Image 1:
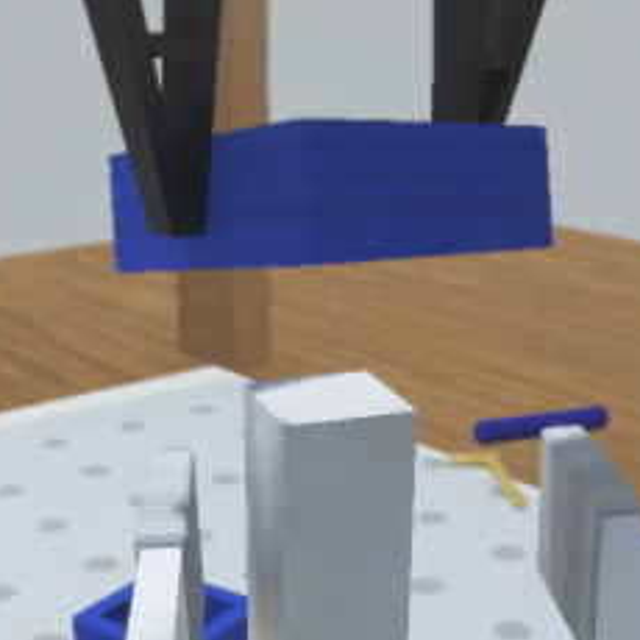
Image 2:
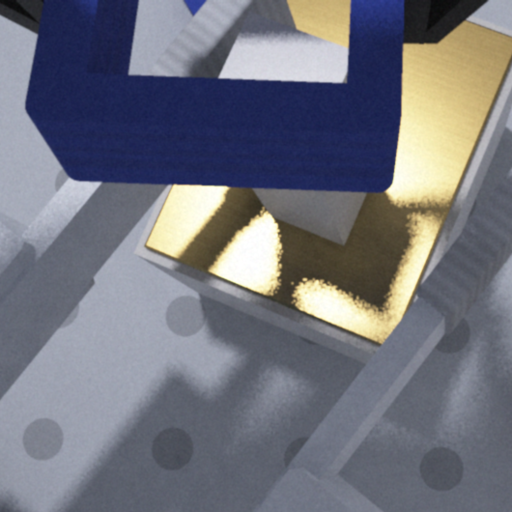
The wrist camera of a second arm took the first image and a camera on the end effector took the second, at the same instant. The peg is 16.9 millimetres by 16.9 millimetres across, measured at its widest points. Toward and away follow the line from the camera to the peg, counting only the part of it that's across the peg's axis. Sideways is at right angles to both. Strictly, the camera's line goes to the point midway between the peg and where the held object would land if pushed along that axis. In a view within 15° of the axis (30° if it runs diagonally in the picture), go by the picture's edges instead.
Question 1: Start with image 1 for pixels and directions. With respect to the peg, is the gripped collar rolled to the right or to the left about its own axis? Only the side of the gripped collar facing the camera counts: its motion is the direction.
right
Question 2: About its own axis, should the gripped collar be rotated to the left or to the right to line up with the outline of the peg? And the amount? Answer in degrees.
left, 21 degrees
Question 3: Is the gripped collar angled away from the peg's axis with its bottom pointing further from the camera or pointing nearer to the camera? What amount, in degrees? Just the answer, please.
nearer, 11 degrees
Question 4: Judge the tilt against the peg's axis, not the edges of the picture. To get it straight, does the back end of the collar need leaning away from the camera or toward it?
Toward the camera
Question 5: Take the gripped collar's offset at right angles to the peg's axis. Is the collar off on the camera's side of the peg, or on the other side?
the camera's side
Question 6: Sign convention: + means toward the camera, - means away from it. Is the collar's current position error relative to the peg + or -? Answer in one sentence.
The error is +.
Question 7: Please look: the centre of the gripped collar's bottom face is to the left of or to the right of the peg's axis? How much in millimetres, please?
right, 0.4 mm
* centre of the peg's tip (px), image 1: [327, 396]
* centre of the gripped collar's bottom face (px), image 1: [331, 259]
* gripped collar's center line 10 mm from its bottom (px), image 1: [326, 175]
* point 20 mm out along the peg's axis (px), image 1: [328, 238]
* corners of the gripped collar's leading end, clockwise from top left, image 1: [110, 273], [346, 255], [560, 247], [309, 266]
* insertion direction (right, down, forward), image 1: [0.00, 0.97, 0.24]
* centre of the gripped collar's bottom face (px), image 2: [241, 47]
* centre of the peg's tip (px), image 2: [278, 83]
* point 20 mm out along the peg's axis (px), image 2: [253, 20]
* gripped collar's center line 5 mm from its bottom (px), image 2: [237, 22]
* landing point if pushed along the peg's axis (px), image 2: [265, 100]
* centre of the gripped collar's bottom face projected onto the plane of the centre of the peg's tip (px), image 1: [330, 404]
